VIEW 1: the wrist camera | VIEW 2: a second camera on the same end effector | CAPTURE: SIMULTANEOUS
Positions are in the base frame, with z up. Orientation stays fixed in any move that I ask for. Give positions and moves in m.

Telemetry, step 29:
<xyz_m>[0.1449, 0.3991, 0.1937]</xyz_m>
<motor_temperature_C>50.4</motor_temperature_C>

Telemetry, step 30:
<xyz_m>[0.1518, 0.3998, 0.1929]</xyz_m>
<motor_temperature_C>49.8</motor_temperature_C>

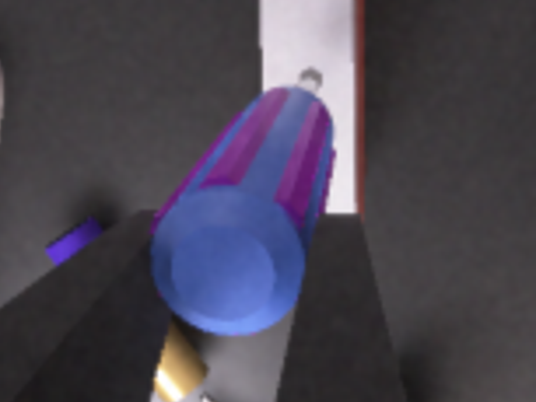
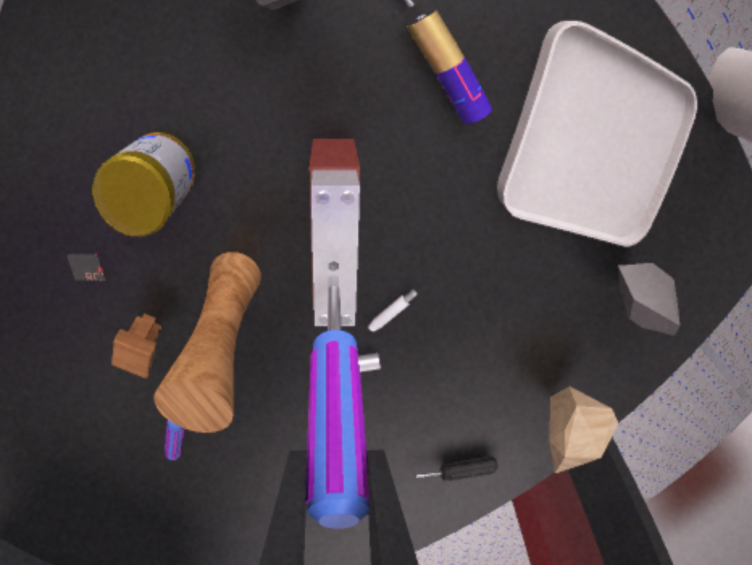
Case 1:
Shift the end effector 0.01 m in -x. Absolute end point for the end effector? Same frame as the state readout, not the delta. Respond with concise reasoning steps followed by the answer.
Now at [0.1518, 0.3998, 0.1929]
Move by [-0.0100, 0.0000, 0.0000]
x: 0.1518 - 0.0100 = 0.1418
y: 0.3998 + 0.0000 = 0.3998
z: 0.1929 + 0.0000 = 0.1929
Answer: [0.1418, 0.3998, 0.1929]
